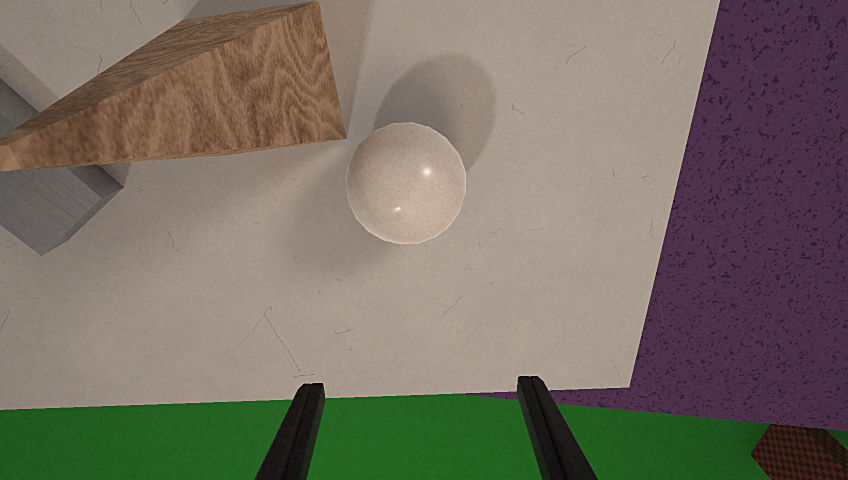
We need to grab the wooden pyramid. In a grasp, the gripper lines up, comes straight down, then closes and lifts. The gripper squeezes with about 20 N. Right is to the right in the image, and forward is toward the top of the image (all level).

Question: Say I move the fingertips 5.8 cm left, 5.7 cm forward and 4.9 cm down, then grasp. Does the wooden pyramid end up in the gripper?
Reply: Yes
